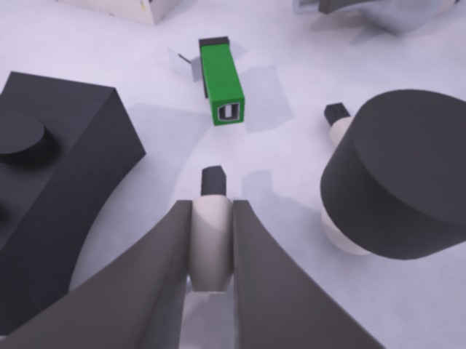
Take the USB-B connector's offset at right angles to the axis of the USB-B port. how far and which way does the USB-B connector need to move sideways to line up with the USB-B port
10.1 mm right
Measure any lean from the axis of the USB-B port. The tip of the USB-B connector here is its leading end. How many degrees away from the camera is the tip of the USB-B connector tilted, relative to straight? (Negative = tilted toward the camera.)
-3°
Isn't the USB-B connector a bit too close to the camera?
No
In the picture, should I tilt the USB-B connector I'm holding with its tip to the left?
Yes
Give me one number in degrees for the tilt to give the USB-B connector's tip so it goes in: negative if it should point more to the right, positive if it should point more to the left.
+10°
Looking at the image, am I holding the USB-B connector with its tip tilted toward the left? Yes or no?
No
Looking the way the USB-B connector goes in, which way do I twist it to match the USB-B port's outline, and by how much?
Clockwise, 14°
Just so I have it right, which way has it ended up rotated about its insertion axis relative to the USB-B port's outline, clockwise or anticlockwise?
Anticlockwise
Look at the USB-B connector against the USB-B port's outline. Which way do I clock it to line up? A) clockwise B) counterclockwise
A
